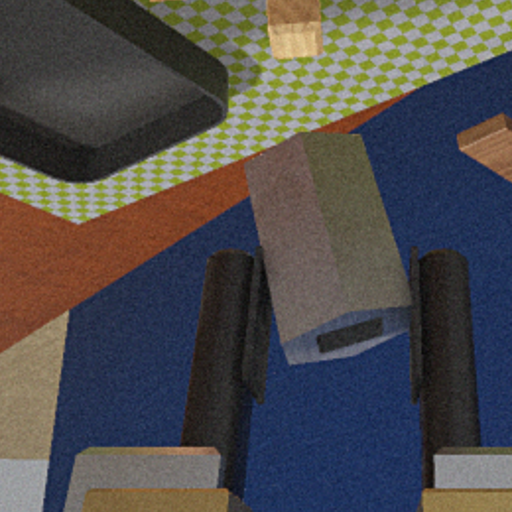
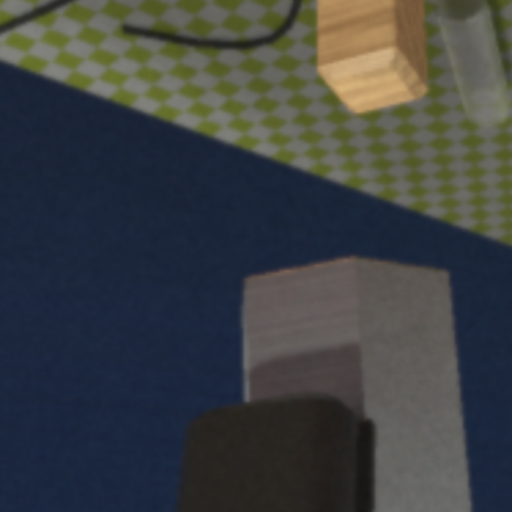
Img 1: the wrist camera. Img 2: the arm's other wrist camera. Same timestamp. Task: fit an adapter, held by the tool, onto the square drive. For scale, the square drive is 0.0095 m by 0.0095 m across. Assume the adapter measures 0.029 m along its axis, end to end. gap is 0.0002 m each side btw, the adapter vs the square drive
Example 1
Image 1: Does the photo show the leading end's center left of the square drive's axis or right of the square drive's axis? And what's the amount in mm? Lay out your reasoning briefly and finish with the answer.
Leading end at [305, 164], square drive at [296, 45]
Gap along the axis ≈ 22.6 mm
Pushed straight on, it lands at [298, 58]
Its miss has a component of 1.3 px right
Scale that way ≈ 5.45 px/mm
Offset = 1.3 / 5.45 = 0.2 mm
Final answer: right, 0.2 mm
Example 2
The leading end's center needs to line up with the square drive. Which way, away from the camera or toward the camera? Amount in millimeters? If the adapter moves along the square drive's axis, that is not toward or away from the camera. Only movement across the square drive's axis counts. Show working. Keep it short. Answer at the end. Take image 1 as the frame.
Image 1: leading end at [305, 164], square drive at [296, 45]
Image 2: leading end at [342, 289], square drive at [373, 90]
Let g be the gap along the axis, d the offset away from image 1's camera, and s the offset to the right in image 1
s ≈ 0.2 mm
In image 1 it looks 20.1 mm out along the axis: 0.78 g + 0.62 d = 20.1
In image 2 it looks -3.5 mm across the axis (right is positive): -0.94 d + 0.34 s = -3.5
Solving: g = 22.8 mm, d = 3.8 mm
Final answer: toward, 3.8 mm
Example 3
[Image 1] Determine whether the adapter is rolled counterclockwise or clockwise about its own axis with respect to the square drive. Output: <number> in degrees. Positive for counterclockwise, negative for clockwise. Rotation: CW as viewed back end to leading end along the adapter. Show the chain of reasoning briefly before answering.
Across its leading end, its midline runs from [248, 178] to [361, 150]
Matched to the square drive, that would run from [248, 178] to [361, 150]
So it's rolled about 0°
Final answer: 0
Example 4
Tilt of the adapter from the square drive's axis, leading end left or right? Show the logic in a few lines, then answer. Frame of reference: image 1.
Leading end at [305, 164]
20 mm back along its center line: [334, 275]
If it were straight, that would be at [312, 278]
The difference has a component of 22.4 px right
At about 6.56 px/mm, that's 22.4 / 6.56 = 3.4 mm
Its back end leans asin(3.4 / 20) = 10° that way, so its leading end points left
Final answer: left
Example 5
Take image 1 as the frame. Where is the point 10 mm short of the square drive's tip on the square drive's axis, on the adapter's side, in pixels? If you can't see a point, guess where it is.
[299, 90]
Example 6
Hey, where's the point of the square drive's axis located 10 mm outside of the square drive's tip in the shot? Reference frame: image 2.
[375, 170]
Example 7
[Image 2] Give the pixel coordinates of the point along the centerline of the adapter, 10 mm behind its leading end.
[348, 390]
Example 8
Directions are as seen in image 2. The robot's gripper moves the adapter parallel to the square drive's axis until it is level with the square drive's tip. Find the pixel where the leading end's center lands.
[341, 98]
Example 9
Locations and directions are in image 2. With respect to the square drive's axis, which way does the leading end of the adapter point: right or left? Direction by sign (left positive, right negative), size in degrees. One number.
3
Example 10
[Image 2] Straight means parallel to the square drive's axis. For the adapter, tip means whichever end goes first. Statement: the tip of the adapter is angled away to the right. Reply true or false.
false
